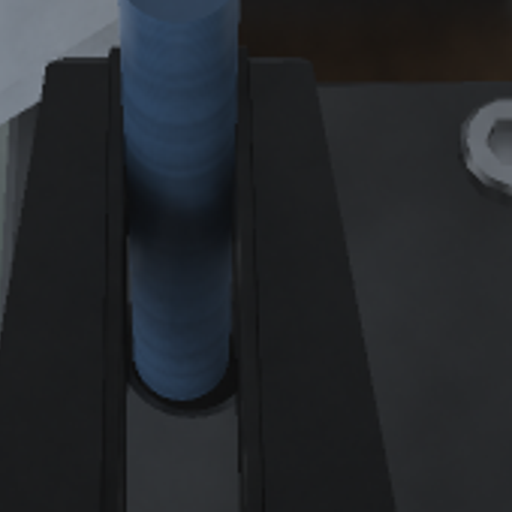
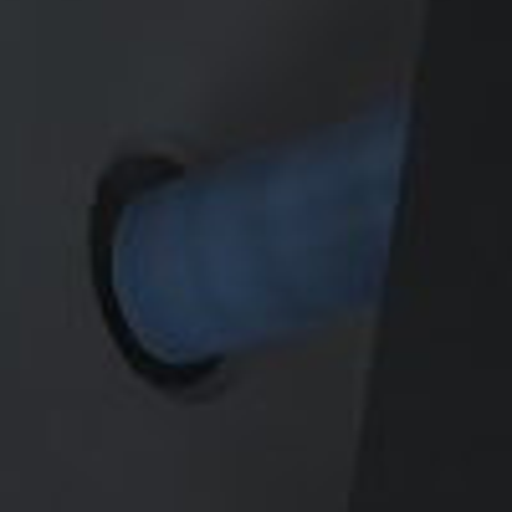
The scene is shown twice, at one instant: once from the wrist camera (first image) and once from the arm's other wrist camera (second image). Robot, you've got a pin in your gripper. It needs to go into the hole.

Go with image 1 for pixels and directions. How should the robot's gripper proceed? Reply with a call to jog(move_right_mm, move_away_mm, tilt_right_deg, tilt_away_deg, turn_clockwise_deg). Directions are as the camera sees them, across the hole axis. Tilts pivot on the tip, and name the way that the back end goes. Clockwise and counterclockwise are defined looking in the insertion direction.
jog(0.6, 0.6, 0, 0, 0)
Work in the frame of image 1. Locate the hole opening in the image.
[191, 341]
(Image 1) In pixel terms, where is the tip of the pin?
[181, 351]
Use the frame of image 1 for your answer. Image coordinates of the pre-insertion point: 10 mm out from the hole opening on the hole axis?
[190, 265]
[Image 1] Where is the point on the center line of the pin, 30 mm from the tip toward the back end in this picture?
[179, 92]
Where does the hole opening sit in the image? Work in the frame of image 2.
[178, 263]
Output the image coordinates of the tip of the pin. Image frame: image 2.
[169, 275]
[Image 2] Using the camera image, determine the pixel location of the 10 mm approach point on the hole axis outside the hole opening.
[421, 182]
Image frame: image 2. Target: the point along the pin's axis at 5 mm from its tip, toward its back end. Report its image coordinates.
[289, 235]
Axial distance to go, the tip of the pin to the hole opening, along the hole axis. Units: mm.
0.2 mm
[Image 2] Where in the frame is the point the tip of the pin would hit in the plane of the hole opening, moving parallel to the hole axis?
[165, 276]
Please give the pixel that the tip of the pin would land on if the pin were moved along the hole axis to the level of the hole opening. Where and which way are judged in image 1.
[181, 353]
